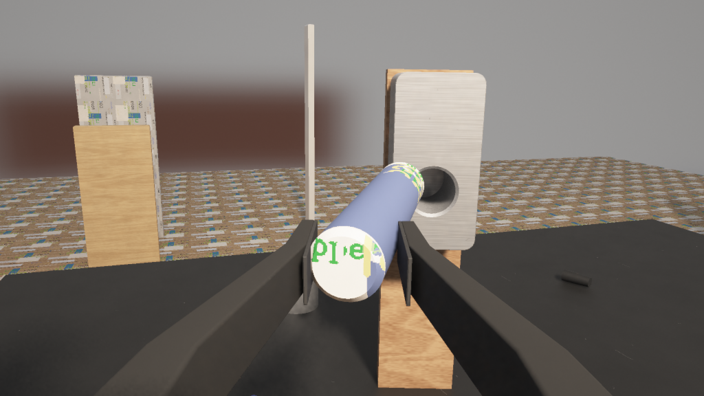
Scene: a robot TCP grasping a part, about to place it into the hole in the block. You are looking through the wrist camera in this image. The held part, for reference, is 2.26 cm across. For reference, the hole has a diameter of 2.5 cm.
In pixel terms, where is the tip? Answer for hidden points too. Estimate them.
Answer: [400, 184]

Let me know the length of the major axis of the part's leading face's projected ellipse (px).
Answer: 39

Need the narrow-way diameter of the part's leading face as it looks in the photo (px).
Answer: 37

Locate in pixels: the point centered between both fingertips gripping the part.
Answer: [357, 240]

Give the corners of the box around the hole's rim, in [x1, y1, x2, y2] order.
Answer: [409, 169, 455, 214]

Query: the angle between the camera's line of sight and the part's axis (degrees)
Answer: 15.2

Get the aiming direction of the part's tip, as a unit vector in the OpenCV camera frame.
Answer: [0.24, -0.24, 0.94]

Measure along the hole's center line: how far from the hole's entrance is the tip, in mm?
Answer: 26.7 mm

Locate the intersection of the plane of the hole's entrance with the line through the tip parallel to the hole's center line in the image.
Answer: [396, 174]

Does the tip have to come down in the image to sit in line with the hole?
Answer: Yes

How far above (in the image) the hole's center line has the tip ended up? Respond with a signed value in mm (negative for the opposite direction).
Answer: 9.6

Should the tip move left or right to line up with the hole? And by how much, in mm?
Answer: 19.3 mm right

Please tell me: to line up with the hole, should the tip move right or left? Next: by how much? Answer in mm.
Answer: 19.3 mm right

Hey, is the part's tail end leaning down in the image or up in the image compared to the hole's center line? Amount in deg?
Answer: 0.9 degrees down

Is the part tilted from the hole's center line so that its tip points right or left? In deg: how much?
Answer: 13.0 degrees right
